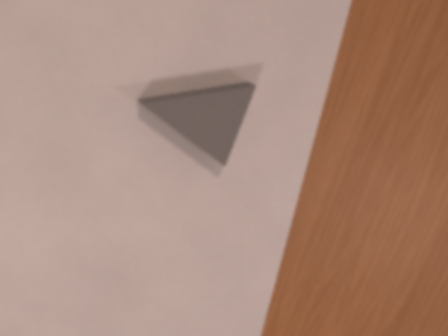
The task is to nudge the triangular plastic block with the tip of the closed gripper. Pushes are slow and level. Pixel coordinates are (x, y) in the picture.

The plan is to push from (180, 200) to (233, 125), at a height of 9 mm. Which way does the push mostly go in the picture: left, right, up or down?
up

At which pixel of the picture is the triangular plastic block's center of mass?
(204, 117)

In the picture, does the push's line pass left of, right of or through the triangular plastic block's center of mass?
Right of it

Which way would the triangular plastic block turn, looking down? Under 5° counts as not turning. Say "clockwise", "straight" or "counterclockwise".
counterclockwise
